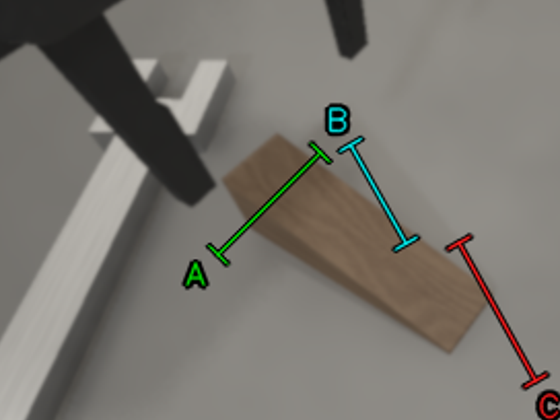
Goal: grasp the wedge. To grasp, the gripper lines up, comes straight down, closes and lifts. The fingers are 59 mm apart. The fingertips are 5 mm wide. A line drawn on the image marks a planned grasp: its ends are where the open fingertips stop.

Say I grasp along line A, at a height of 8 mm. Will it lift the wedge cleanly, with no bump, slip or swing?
Yes
